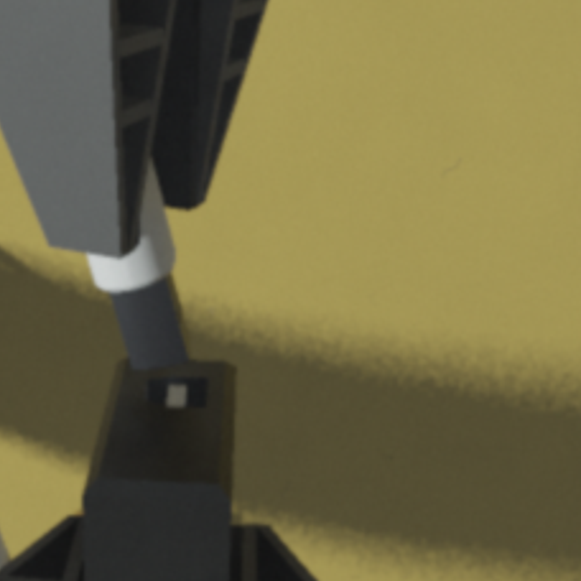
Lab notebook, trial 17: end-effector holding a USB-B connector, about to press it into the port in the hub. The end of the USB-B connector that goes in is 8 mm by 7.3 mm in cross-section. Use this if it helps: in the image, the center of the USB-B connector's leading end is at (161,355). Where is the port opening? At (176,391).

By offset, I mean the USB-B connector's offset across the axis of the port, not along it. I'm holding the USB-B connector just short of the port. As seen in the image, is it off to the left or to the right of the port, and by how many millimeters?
To the left, 1.9 mm
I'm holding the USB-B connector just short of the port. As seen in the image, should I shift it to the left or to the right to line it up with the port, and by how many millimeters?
To the right, 1.9 mm
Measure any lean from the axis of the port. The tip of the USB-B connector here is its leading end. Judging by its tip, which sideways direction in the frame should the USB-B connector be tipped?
Left
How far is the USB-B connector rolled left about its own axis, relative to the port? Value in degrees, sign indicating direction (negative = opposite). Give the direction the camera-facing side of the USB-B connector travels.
-3
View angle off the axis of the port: 64°
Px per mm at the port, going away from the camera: 3.5
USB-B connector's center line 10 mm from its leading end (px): (141,284)
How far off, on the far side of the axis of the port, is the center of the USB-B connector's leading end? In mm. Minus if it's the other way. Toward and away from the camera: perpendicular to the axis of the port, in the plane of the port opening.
1.9
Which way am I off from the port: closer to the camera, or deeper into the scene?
Deeper into the scene.
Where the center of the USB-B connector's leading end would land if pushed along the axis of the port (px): (161,384)
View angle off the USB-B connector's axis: 67°
